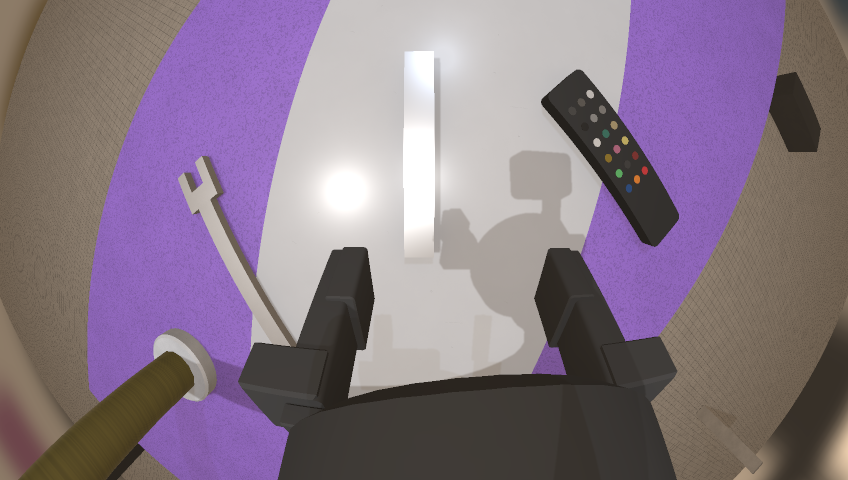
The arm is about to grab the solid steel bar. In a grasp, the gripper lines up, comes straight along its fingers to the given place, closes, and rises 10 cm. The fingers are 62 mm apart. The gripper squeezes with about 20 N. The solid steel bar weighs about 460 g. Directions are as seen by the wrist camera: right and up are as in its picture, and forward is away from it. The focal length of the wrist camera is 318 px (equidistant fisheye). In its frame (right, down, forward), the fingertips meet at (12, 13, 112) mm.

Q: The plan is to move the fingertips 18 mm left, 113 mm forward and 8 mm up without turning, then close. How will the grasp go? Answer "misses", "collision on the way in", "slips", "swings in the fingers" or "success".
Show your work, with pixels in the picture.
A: Open fingertips: (373, 245) and (459, 246)
Their height above the table: 27 mm
Way in: clear.
Between the pads: nothing. They close 6 mm short of it.
Answer: misses
